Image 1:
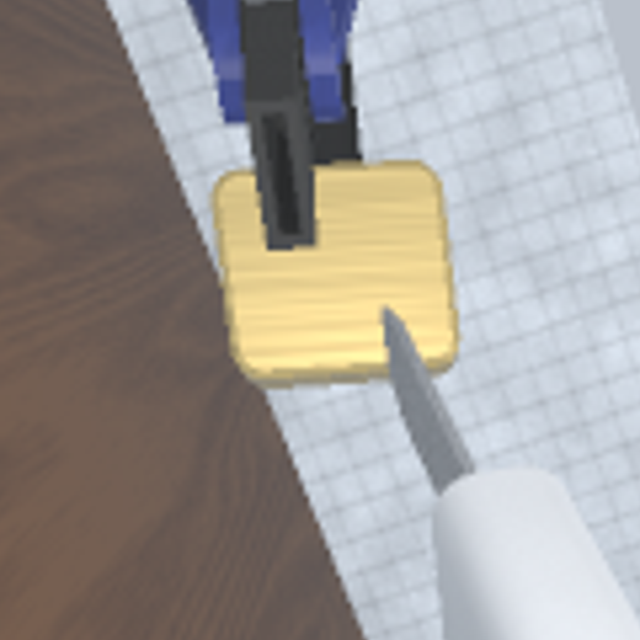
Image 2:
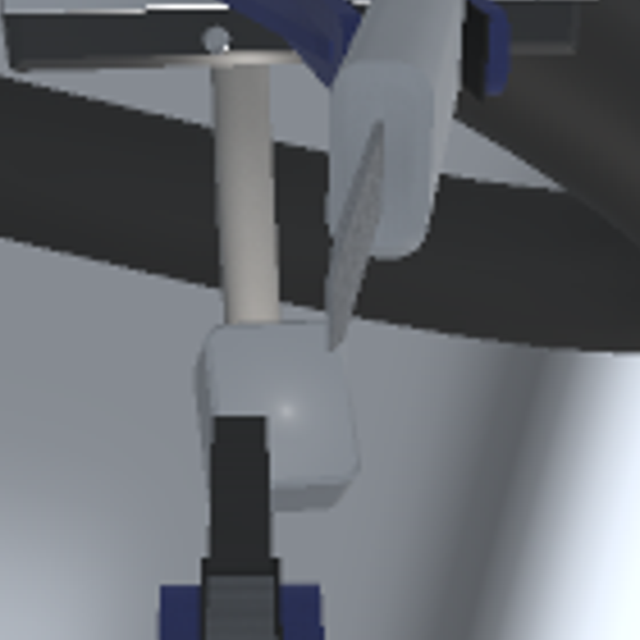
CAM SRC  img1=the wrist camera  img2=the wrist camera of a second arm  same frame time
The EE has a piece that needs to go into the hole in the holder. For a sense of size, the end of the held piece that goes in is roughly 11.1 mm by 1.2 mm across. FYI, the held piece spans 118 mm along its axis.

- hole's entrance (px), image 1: (281, 176)
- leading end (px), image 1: (387, 339)
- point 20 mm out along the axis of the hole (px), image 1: (283, 258)
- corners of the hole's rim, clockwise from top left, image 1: (261, 116), (283, 115), (300, 234), (279, 235)
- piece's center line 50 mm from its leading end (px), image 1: (506, 587)
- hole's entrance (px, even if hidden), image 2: (240, 488)
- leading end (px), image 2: (329, 316)
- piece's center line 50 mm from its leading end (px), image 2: (379, 163)
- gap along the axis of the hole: 0.70 cm
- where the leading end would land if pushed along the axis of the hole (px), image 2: (333, 344)
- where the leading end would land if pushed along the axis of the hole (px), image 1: (384, 310)

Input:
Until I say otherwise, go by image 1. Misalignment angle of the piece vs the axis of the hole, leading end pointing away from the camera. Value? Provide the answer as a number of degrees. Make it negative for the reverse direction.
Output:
0

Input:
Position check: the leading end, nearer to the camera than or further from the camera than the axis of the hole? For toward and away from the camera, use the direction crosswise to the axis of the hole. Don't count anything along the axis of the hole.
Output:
further

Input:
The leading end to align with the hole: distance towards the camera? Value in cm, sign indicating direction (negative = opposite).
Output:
1.42

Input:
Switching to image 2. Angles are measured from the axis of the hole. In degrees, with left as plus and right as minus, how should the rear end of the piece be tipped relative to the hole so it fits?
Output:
+9°

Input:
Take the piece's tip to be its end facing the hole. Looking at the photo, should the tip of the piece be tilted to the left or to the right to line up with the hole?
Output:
To the right.

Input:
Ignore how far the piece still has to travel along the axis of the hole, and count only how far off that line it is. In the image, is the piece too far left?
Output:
No

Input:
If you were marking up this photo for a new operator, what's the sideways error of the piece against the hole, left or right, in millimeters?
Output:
Right, 9.6 mm

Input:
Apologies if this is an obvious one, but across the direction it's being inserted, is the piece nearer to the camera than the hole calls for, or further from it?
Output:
nearer

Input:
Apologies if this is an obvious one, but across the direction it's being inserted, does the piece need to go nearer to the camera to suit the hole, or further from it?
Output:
further
